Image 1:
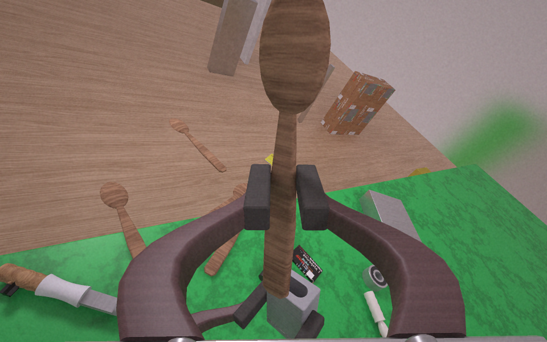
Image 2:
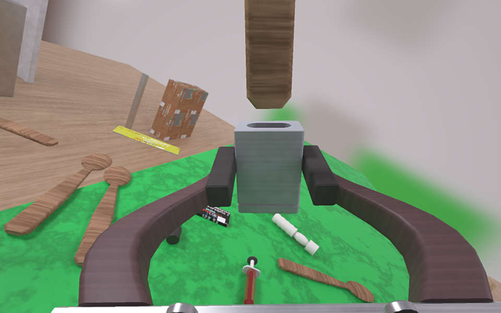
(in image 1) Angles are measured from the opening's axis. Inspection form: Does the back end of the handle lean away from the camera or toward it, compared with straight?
The back end leans 2° away from the camera.

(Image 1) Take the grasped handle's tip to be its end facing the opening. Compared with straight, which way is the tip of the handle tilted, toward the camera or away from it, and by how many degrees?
Toward the camera, 2°

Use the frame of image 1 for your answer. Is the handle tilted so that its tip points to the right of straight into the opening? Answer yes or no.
no

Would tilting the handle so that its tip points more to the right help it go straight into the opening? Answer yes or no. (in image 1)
yes

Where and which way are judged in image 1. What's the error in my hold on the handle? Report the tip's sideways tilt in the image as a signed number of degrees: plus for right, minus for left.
-2°

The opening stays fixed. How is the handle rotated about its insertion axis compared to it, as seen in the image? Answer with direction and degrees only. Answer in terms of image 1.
counterclockwise 10 degrees

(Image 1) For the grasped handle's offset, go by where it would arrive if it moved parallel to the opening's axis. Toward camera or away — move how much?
14.1 mm away from the camera.

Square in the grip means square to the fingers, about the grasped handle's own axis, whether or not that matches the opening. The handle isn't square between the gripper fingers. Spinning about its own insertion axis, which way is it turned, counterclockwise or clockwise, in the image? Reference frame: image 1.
clockwise

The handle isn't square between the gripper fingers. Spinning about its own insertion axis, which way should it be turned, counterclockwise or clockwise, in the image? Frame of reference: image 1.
counterclockwise

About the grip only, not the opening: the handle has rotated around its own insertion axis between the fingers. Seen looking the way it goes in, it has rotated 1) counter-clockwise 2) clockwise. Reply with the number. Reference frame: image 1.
2

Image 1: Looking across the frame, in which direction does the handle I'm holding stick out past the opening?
To the left.

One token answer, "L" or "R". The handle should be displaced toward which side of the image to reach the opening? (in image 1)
R
